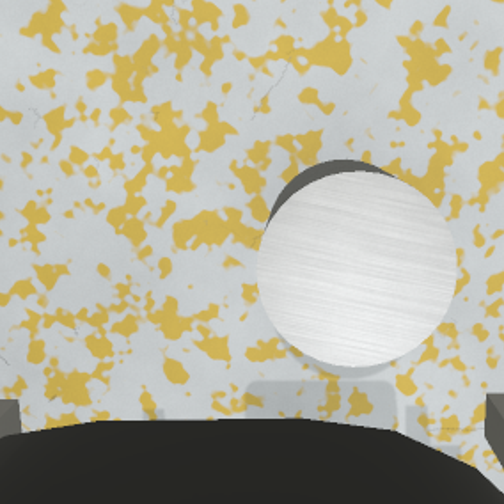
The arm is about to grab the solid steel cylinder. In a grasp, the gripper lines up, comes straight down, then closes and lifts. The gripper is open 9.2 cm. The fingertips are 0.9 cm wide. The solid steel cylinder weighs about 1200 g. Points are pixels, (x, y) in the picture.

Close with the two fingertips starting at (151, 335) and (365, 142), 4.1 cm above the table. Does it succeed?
No.
